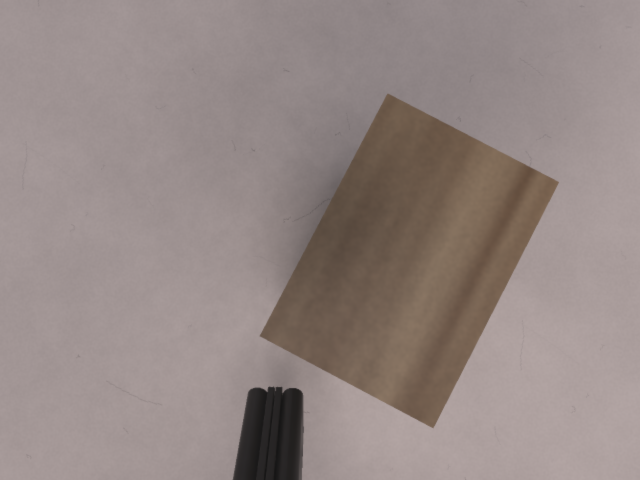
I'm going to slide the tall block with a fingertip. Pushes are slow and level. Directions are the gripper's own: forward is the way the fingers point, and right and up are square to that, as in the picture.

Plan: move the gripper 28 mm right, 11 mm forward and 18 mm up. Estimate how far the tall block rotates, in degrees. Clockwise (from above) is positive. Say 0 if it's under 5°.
-30
